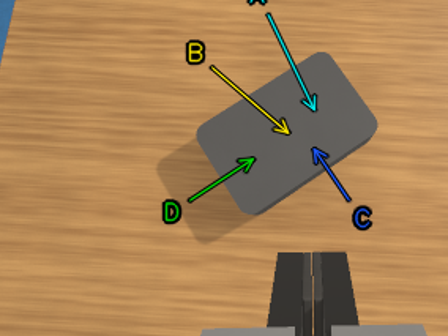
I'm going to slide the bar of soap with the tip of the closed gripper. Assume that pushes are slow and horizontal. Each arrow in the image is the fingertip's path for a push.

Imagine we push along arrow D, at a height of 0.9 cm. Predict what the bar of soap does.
It slides along with almost no turn.

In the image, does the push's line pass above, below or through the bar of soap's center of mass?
Through it

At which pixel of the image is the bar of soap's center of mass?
(288, 134)

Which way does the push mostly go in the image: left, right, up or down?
right

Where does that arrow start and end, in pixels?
From (189, 200) to (252, 159)
